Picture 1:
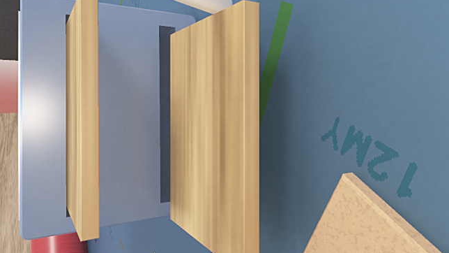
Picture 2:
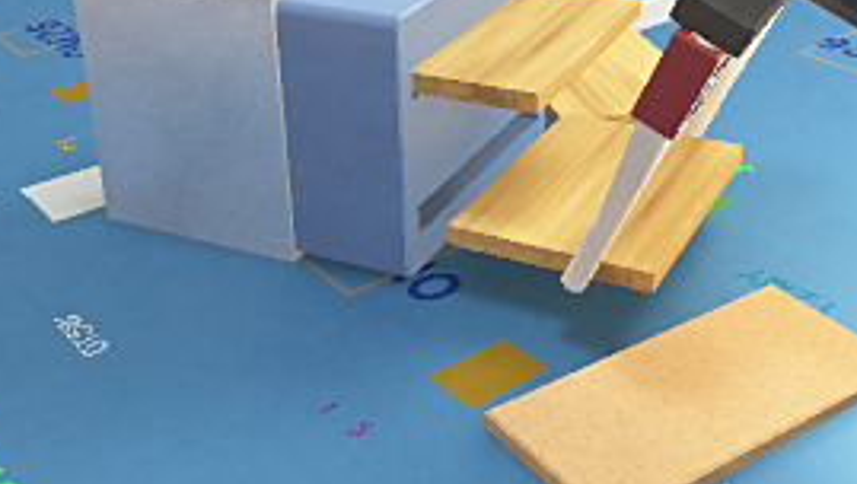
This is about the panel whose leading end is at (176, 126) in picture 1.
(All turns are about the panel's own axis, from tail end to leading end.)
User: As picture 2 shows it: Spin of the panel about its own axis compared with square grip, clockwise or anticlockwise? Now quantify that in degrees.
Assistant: 0 deg
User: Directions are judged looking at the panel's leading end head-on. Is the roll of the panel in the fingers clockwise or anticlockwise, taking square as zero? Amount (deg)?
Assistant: 0 deg
